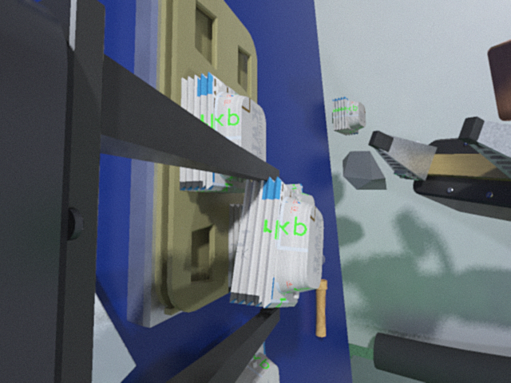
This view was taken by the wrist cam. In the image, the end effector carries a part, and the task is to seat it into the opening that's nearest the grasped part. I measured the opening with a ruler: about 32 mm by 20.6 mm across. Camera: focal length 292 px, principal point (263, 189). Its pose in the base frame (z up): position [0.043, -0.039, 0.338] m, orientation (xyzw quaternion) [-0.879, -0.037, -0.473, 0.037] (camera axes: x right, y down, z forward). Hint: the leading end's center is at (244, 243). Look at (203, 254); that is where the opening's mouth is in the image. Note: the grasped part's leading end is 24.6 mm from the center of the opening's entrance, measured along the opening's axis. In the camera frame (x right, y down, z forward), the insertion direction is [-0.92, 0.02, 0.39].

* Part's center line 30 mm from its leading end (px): (298, 246)
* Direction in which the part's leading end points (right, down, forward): [-0.92, 0.02, 0.39]
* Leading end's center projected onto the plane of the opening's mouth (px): (205, 241)
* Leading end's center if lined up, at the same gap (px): (242, 257)
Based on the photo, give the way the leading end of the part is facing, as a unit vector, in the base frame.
[-0.18, -0.01, -0.98]
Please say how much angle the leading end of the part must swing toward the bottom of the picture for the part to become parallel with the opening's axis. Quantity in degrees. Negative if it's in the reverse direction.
0
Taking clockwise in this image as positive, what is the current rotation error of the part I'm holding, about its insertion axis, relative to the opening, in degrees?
+16°
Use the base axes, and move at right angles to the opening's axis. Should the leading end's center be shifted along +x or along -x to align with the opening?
-x
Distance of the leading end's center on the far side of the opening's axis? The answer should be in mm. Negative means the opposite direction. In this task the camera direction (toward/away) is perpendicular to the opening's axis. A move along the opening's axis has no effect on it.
+0.7
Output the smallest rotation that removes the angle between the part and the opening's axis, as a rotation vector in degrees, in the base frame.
[0, 0, 0]
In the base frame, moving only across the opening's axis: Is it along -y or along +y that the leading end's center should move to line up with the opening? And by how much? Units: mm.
-y, 7.5 mm
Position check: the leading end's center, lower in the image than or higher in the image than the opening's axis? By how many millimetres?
Higher, 7.7 mm
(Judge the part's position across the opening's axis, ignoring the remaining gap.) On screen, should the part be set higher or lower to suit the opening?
lower
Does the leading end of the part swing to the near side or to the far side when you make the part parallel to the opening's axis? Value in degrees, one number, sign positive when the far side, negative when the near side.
0
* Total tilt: 0°
